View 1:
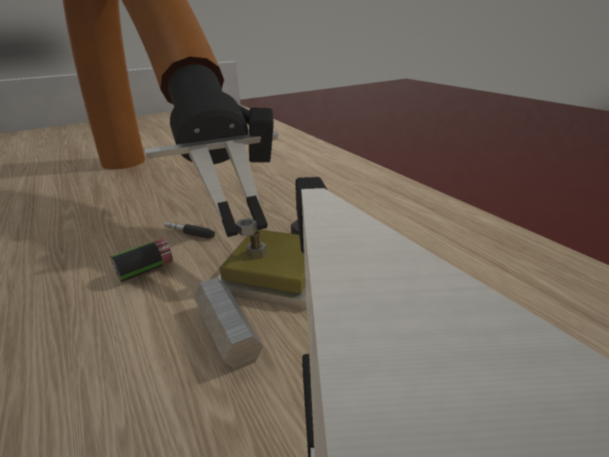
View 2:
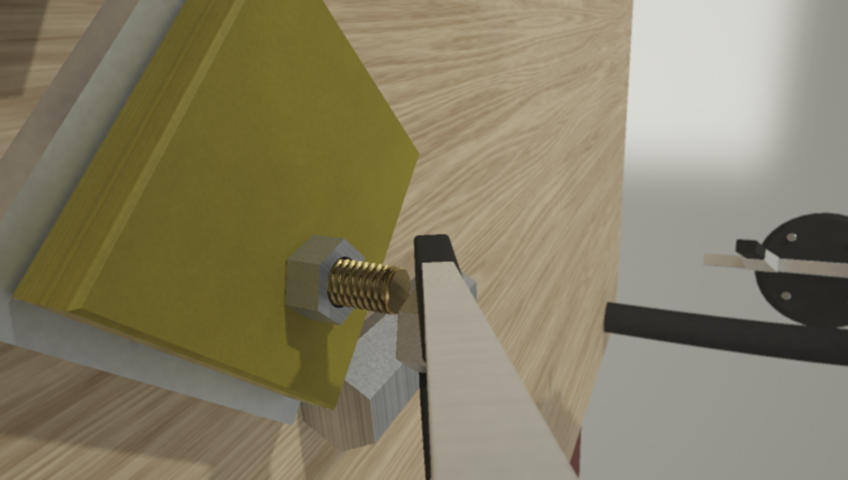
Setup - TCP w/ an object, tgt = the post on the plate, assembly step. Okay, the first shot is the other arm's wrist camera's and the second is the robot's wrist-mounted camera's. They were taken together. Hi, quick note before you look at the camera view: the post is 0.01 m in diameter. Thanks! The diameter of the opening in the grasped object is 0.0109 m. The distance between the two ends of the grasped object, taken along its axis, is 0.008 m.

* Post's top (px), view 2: (399, 291)
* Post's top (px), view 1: (254, 232)
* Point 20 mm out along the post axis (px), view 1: (252, 212)
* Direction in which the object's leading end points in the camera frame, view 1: [0.03, 0.87, 0.48]
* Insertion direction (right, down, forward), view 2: [-0.89, -0.10, 0.44]
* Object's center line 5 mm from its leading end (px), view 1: (246, 226)
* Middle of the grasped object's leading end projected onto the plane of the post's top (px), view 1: (247, 234)
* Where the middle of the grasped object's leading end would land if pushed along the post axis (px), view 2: (401, 323)
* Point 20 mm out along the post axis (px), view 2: (495, 306)
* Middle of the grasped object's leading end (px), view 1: (247, 231)
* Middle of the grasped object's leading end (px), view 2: (416, 325)
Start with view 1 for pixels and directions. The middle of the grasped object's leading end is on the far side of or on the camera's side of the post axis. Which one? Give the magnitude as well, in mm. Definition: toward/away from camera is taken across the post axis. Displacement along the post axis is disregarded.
Camera's side, 1.8 mm
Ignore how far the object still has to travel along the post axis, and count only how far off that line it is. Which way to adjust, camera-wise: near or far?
Far.
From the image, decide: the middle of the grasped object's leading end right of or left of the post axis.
Left
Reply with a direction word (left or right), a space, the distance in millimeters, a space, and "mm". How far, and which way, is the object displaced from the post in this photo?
left 6.6 mm
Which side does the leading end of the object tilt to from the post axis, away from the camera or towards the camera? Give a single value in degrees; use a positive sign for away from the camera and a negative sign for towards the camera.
0
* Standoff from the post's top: 3.3 mm
